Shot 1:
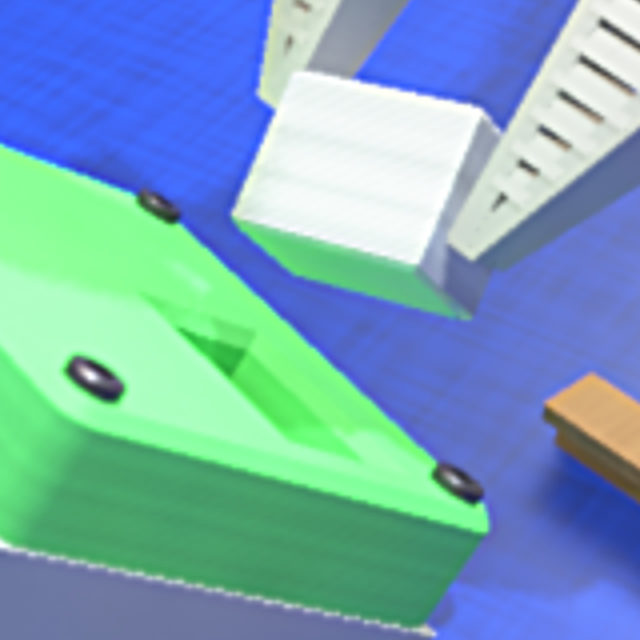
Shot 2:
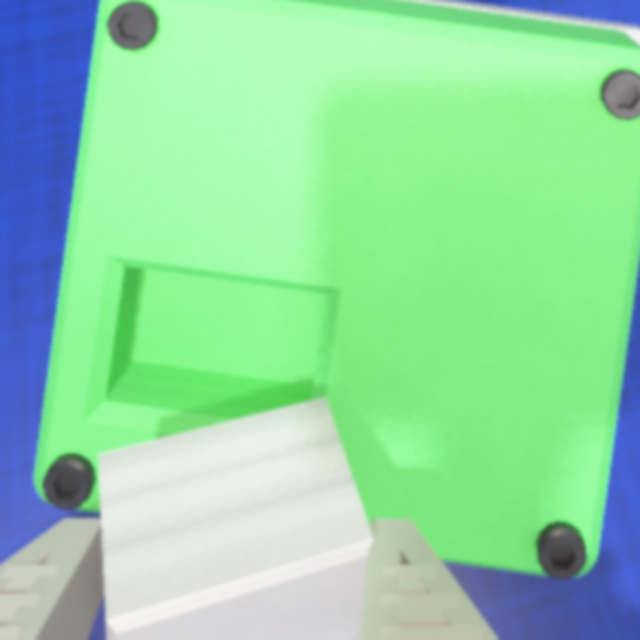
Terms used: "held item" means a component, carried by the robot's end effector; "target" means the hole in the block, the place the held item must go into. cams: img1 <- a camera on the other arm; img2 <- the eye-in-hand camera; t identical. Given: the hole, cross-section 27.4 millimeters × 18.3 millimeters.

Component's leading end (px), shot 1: [349, 273]
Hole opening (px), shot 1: [272, 382]
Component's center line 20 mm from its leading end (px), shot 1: [414, 120]
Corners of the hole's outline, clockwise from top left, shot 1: [156, 303], [257, 336], [391, 464], [290, 434]
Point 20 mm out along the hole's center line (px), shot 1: [366, 238]
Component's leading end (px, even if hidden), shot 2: [216, 478]
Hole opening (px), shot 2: [212, 355]
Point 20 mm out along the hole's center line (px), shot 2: [173, 451]
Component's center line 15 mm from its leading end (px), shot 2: [238, 599]
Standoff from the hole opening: 14 mm
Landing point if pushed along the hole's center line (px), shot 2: [239, 406]
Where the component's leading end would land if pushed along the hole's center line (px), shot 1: [285, 372]
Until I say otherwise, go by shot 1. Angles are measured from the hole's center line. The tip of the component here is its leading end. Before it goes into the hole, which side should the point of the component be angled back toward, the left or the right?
It should be angled back toward the left.
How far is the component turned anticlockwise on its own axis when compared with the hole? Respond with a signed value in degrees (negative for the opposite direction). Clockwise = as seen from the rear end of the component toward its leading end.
8.0
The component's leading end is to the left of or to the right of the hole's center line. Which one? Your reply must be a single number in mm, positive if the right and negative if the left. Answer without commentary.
1
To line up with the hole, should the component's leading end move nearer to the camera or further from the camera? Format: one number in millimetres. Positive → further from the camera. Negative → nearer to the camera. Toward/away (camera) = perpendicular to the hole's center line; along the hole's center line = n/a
-8
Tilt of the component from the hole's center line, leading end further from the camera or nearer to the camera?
Nearer
